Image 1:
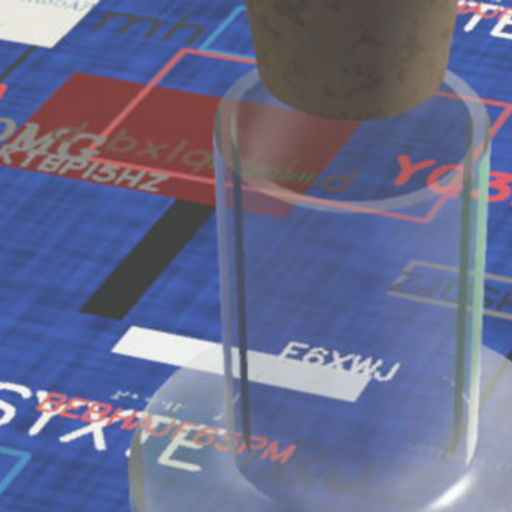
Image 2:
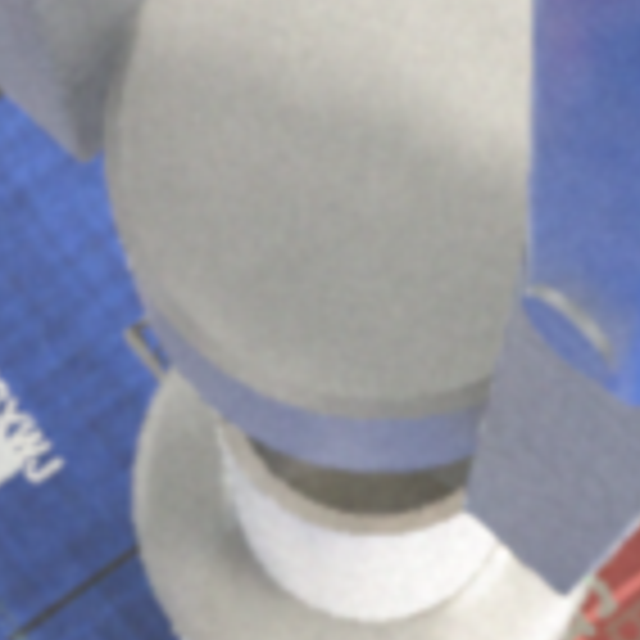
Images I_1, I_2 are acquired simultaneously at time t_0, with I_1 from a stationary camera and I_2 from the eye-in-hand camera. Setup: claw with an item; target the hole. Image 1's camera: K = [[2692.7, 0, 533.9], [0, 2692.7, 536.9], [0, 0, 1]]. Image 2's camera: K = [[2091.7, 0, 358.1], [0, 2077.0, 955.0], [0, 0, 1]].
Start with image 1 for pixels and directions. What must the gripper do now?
It's lined up and straight, so guide it straight in.
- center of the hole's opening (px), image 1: [352, 126]
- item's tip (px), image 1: [351, 64]
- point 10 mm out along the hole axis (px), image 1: [352, 41]
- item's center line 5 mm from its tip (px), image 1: [351, 20]
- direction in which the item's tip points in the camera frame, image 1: [-0.05, 0.70, 0.71]
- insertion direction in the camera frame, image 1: [-0.05, 0.70, 0.71]
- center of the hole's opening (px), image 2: [376, 370]
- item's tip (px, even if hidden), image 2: [376, 343]
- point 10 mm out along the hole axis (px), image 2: [377, 334]
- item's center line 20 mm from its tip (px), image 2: [379, 257]
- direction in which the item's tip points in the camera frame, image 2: [0.00, 0.00, 1.00]
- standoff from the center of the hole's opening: 7.3 mm
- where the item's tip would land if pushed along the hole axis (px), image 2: [375, 370]
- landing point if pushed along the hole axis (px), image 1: [351, 126]
